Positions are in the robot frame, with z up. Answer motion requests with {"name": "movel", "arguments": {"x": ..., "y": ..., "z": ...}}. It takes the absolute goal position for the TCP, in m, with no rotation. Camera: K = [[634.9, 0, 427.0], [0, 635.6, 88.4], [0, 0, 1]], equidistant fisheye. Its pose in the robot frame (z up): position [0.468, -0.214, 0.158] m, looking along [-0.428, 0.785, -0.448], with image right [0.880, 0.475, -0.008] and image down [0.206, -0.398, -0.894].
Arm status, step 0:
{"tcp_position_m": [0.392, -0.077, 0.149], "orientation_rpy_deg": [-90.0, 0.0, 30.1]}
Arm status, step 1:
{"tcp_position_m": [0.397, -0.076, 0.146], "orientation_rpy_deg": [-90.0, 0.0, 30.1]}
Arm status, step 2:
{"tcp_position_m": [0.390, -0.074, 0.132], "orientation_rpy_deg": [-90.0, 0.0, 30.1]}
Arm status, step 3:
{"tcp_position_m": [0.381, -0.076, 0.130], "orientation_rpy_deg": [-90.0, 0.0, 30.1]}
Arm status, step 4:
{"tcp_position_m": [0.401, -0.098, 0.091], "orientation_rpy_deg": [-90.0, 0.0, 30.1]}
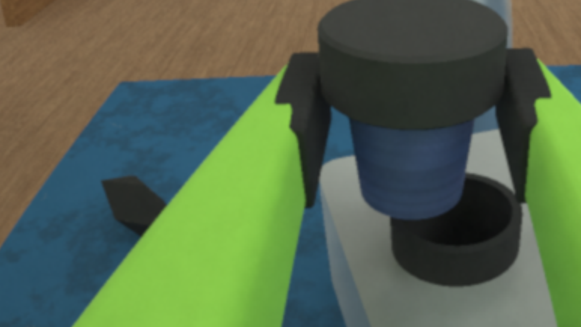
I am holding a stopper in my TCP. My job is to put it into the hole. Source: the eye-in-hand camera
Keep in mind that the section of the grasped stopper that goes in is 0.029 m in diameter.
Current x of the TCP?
0.401
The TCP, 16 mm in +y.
{"name": "movel", "arguments": {"x": 0.401, "y": -0.082, "z": 0.091}}
